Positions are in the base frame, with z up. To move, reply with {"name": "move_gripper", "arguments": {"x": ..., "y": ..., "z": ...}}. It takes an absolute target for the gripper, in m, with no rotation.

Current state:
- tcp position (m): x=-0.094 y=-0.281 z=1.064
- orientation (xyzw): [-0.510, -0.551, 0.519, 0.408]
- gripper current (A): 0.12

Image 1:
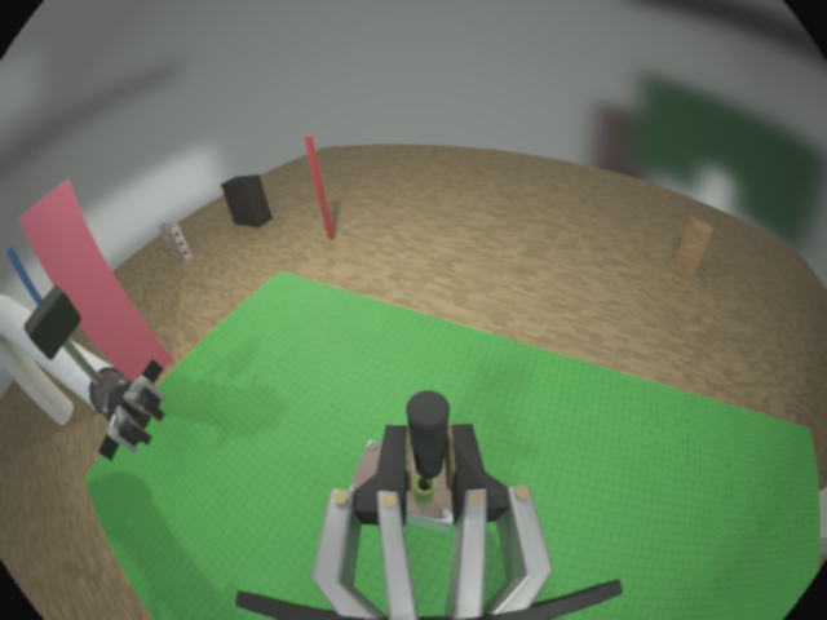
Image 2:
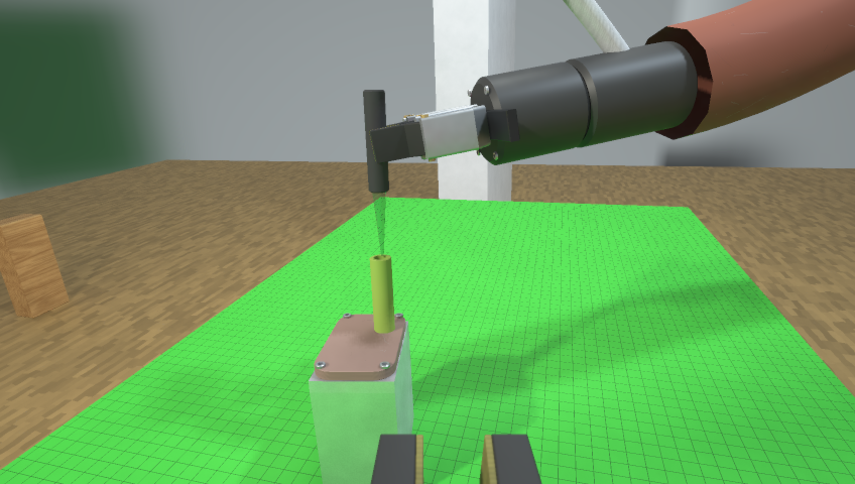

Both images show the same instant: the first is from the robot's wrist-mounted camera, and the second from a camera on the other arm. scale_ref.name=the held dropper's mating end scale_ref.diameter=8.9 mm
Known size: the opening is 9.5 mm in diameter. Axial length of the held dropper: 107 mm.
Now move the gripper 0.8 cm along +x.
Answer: {"name": "move_gripper", "arguments": {"x": -0.086, "y": -0.281, "z": 1.064}}
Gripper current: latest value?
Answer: 0.12 A
